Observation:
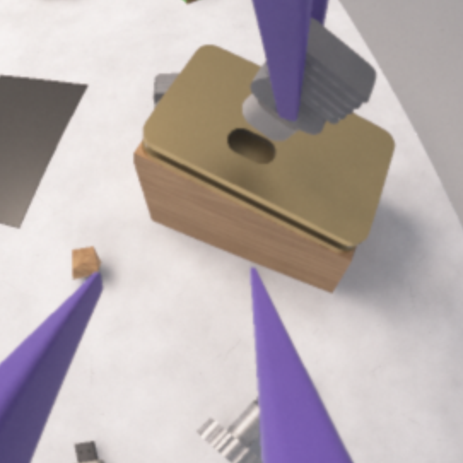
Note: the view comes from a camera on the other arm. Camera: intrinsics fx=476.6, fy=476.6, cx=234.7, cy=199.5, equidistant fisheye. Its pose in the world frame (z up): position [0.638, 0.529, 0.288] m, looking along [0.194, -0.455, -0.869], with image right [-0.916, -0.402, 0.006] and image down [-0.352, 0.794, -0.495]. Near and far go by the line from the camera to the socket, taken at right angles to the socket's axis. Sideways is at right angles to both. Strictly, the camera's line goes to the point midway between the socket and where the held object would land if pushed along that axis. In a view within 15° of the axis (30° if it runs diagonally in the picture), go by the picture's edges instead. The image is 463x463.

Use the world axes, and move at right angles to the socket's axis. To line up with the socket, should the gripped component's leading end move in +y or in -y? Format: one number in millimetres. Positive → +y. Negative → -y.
-3
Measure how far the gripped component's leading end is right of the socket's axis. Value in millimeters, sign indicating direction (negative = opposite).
1
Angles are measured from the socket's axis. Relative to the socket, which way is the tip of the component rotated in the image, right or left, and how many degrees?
Left, 15.5 degrees
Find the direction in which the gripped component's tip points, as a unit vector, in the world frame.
[0.46, 0.01, -0.89]
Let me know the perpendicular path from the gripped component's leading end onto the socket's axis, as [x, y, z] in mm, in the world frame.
[1.4, -2.8, 0.3]
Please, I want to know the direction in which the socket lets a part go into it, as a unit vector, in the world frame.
[0.21, 0.00, -0.98]
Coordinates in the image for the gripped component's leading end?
(266, 119)
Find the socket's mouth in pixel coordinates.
(251, 145)
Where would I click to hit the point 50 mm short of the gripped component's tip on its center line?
(327, 66)
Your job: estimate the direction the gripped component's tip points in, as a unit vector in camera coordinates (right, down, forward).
[-0.43, 0.28, 0.86]
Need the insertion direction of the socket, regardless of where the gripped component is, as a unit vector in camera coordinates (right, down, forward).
[-0.19, 0.41, 0.89]
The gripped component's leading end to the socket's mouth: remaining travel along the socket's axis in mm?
29 mm
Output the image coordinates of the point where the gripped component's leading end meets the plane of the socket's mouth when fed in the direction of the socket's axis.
(252, 151)
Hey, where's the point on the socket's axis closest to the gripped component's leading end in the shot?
(265, 114)
